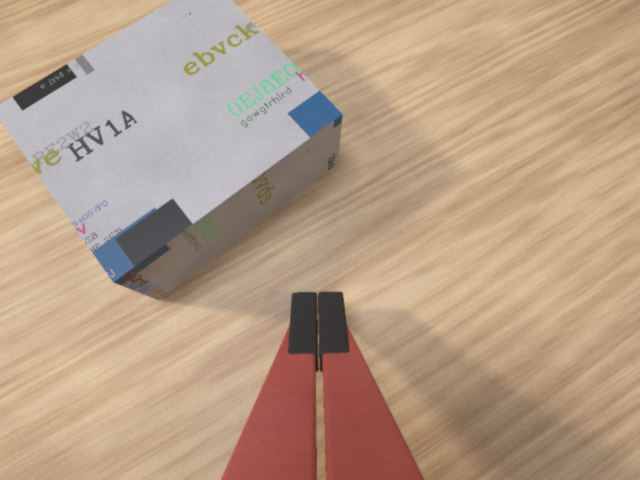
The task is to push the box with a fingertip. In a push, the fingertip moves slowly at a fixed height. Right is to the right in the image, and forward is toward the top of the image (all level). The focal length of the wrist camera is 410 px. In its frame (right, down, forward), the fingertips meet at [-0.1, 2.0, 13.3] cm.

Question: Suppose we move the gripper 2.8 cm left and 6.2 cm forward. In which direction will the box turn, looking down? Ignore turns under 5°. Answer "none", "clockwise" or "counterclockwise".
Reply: counterclockwise

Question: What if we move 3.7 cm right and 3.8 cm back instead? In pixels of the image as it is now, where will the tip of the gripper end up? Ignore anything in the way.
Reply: [440, 428]
